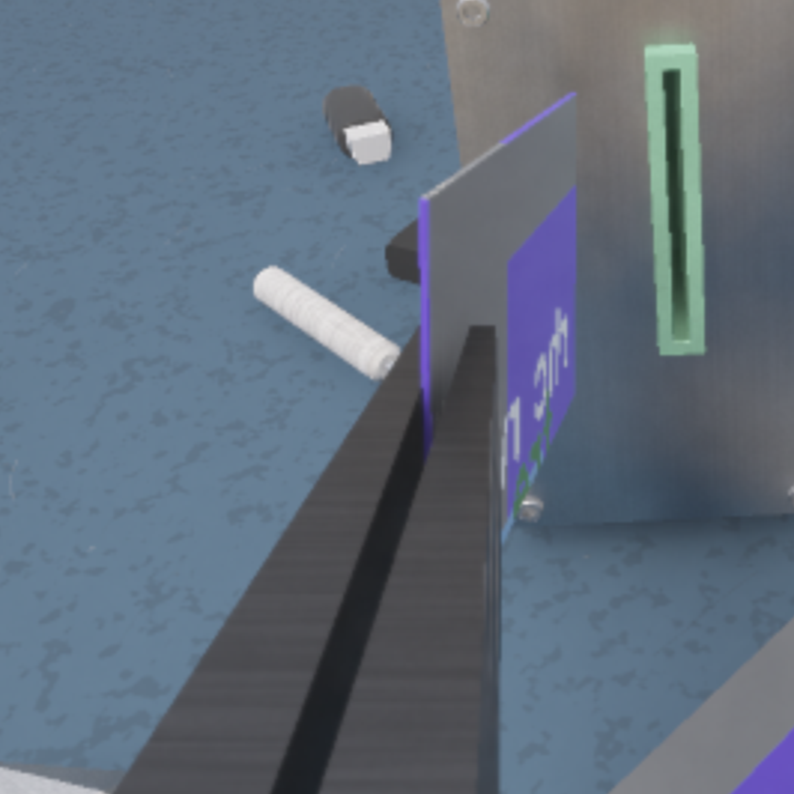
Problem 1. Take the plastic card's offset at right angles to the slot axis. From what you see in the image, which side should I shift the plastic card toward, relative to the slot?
The right
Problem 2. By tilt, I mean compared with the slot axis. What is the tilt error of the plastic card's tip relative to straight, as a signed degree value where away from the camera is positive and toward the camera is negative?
+16°
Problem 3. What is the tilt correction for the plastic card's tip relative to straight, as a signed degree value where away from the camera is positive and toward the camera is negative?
-16°
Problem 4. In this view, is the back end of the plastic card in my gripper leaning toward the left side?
Yes
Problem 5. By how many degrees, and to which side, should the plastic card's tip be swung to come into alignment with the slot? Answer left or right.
8 degrees, left
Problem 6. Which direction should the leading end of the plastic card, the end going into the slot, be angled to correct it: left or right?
left
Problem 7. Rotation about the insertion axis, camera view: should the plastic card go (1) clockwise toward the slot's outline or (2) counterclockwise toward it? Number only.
2
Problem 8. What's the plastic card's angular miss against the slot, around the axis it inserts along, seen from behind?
3 degrees clockwise
